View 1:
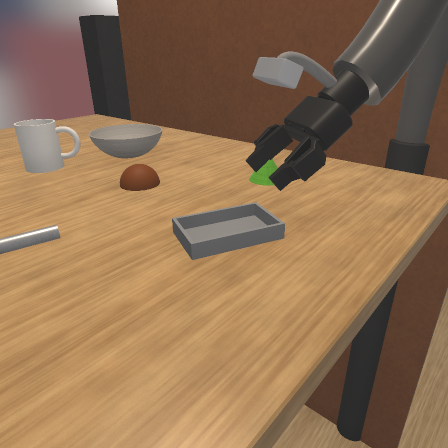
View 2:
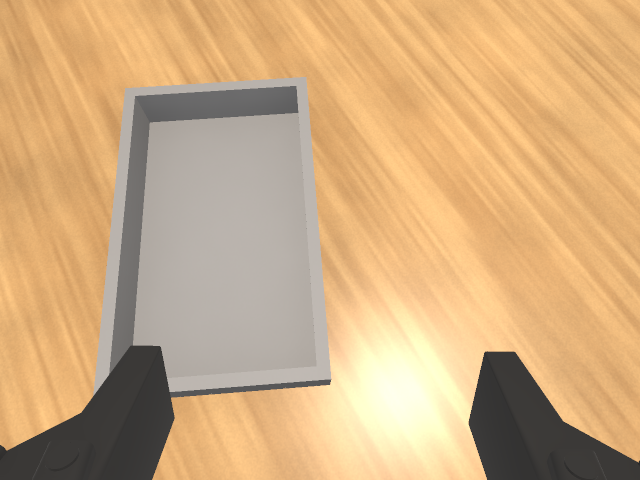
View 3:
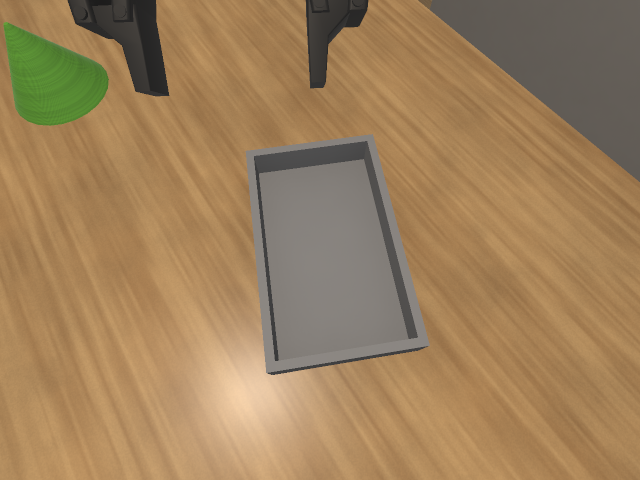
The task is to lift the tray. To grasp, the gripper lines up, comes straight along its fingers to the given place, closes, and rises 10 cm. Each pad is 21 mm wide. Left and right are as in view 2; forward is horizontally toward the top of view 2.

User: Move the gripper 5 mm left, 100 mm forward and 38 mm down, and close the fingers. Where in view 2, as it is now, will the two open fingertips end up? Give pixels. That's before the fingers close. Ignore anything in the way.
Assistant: (220, 113) and (397, 115)

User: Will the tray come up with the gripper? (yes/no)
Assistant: yes

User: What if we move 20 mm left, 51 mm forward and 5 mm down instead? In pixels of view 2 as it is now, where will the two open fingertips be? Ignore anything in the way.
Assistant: (125, 189) and (371, 192)

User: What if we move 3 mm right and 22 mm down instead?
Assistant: (207, 393) and (462, 398)

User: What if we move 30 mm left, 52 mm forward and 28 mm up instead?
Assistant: (12, 103) and (338, 107)

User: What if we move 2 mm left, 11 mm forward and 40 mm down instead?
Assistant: (205, 358) and (423, 362)

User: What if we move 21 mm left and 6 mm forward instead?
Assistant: (75, 356) and (375, 361)
